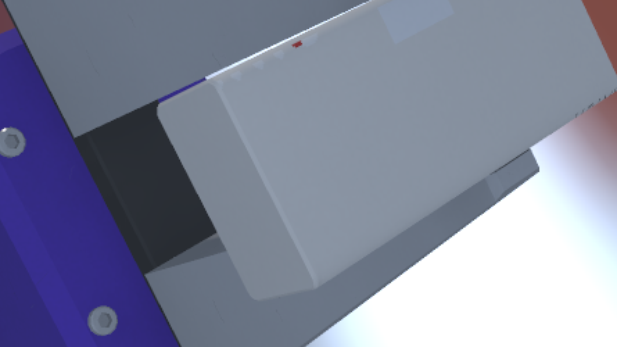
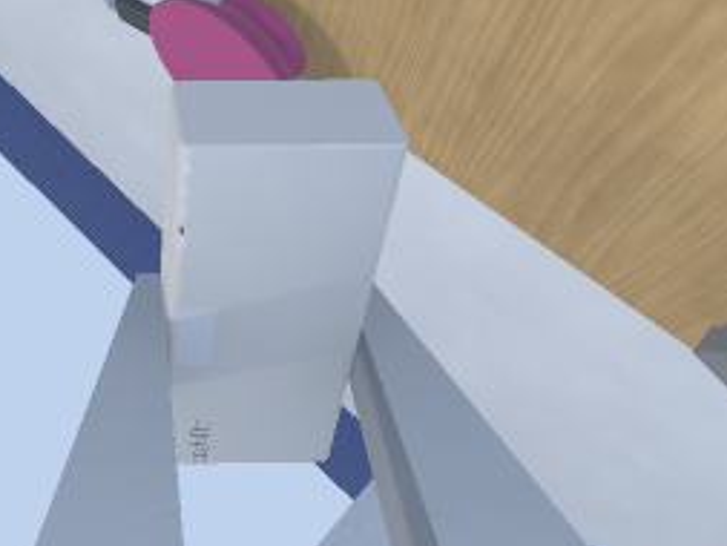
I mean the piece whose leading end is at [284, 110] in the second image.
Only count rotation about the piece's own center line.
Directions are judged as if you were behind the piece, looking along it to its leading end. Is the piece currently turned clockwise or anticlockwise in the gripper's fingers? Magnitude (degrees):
clockwise, 1.0 deg
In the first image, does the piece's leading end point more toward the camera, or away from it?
toward
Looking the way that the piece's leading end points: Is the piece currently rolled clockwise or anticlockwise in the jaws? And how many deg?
clockwise, 1.0 deg
